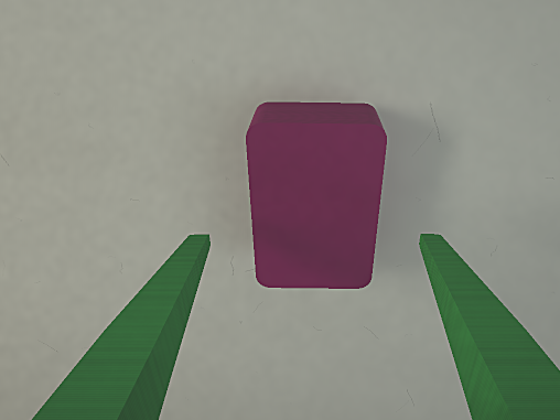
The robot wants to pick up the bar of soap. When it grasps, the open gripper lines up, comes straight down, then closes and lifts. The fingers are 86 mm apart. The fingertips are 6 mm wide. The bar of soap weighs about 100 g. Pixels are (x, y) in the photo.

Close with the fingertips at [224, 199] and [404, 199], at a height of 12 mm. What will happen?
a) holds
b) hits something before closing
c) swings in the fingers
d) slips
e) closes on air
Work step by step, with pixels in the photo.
Way in: clear.
The fingers overlap it by 14 mm from their tips.
Width at the pads: 56 mm
Once gripped, the pads press on it head-on.
Weight: about 100 g
Center of mass: [314, 199], 1 mm horizontally from the middle of where it's gripped
The pads can hold that.
Answer: a
